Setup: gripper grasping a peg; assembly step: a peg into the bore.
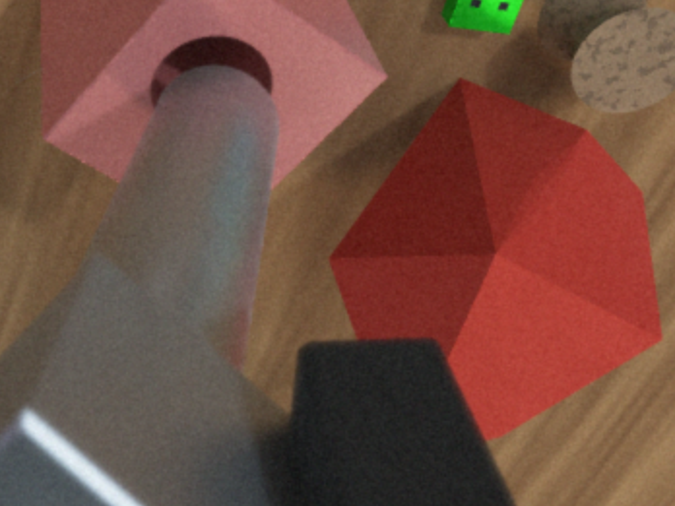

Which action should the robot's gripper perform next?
Swing the peg's tail end 11° to the right and 18° further from the camera, pivoting on its tip. Move the peg 0.5 mm to the right and 2.0 mm nearer to the camera. Then guide it straight in.
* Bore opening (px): (211, 88)
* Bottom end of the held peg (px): (216, 124)
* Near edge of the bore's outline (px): (198, 38)
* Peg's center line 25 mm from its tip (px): (189, 210)
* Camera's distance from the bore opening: 14.1 cm
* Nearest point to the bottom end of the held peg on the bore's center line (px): (217, 111)
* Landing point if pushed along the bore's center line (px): (210, 101)
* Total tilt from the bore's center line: 21°
